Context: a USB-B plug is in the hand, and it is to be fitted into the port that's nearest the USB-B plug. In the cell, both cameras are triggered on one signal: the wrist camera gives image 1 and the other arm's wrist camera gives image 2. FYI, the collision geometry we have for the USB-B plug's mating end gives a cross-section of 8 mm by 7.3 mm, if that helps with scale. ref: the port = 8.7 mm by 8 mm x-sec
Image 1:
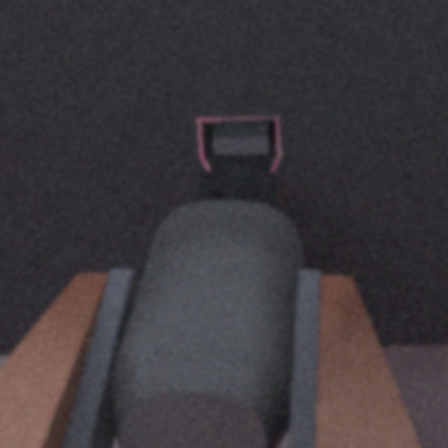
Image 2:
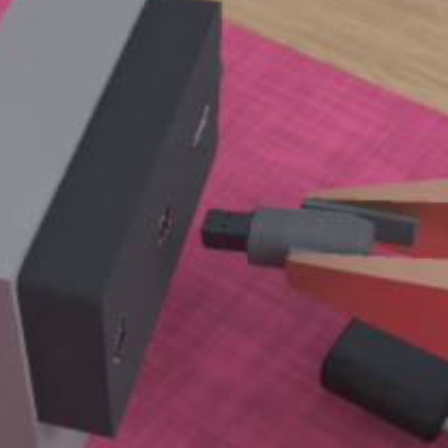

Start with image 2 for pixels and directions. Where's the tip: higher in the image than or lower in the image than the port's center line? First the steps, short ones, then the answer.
Tip at (205, 229), port at (164, 224)
Gap along the axis ≈ 10.3 mm
Pushed straight in, it lands at (165, 222)
Its miss has a component of 2.6 px toward the top of the picture
Scale that way ≈ 4.02 px/mm
Offset = 2.6 / 4.02 = 0.6 mm
Final answer: Higher
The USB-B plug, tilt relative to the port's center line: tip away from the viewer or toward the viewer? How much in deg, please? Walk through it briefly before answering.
If it were straight, the USB-B plug would be seen about 81° from end-on
It's seen about 76° from end-on
Its back end leans 81 - 76 = 5° toward the viewer, so its tip points away from the viewer
Final answer: 5 degrees away
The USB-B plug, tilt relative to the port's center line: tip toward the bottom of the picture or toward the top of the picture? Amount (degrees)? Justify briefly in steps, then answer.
Tip at (205, 229)
30 mm back along its center line: (325, 242)
If it were straight, that would be at (325, 252)
The difference has a component of 10.4 px toward the top of the picture
At about 4.14 px/mm, that's 10.4 / 4.14 = 2.5 mm
Its back end leans asin(2.5 / 30) = 5° that way, so its tip points toward the bottom of the picture
Final answer: 5 degrees down
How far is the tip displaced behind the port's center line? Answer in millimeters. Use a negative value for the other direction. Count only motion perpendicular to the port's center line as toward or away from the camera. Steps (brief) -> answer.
Image 2: tip at (205, 229), port at (164, 224)
Image 1: tip at (239, 200), port at (240, 149)
Let g be the gap along the axis, d the offset away from image 2's camera, and s the offset downward in image 2
s ≈ -0.6 mm
In image 2 it looks 10.2 mm out along the axis: 0.98 g + 0.19 d = 10.2
In image 1 it looks 0.8 mm across the axis (right is positive): 0.79 d - 0.61 s = 0.8
Solving: g = 10.3 mm, d = 0.5 mm
Final answer: +0.5
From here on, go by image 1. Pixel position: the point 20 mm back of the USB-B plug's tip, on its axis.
(220, 301)
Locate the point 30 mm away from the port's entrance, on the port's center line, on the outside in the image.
(214, 322)
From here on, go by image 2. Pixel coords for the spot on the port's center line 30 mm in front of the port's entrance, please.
(282, 247)
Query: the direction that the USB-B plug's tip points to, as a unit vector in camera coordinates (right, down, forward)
[-0.95, -0.10, 0.28]
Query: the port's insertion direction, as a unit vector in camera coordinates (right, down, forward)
[-0.96, -0.19, 0.19]
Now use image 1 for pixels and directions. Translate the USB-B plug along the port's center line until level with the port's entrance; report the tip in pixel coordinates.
(246, 149)
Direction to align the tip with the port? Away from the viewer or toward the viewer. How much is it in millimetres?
0.2 mm away
